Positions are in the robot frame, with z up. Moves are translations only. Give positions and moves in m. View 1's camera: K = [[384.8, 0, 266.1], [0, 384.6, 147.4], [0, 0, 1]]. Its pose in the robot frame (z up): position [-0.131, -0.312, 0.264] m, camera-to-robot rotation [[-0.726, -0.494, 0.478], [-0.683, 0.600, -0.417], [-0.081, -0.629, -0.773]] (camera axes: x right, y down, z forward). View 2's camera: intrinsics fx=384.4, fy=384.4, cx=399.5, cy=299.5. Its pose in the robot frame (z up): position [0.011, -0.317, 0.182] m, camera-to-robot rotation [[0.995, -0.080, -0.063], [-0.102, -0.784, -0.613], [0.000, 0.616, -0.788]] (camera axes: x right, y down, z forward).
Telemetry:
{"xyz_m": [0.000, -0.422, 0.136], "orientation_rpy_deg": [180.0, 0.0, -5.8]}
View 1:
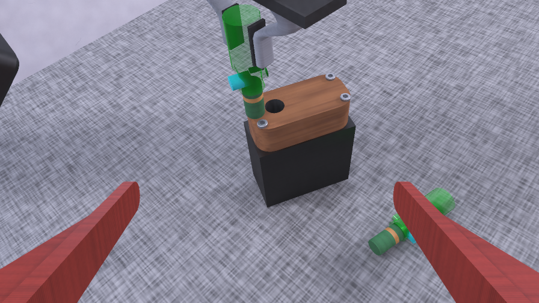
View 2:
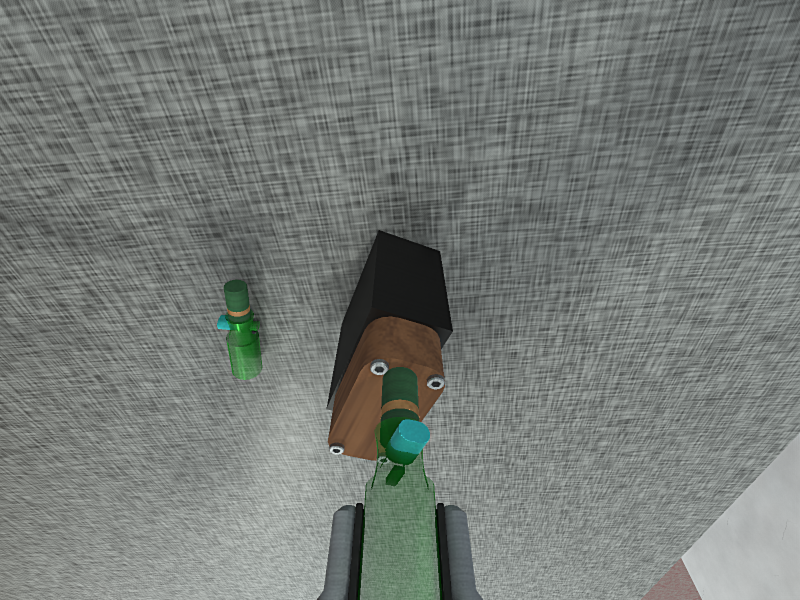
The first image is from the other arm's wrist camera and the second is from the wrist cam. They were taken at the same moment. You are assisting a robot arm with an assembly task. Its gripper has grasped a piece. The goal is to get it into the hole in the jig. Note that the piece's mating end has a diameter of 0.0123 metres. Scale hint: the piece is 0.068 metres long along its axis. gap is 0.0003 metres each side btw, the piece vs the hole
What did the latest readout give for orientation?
[180.0, 0.0, -5.8]
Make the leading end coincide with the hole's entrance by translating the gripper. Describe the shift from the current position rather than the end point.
[-0.002, -0.015, -0.005]
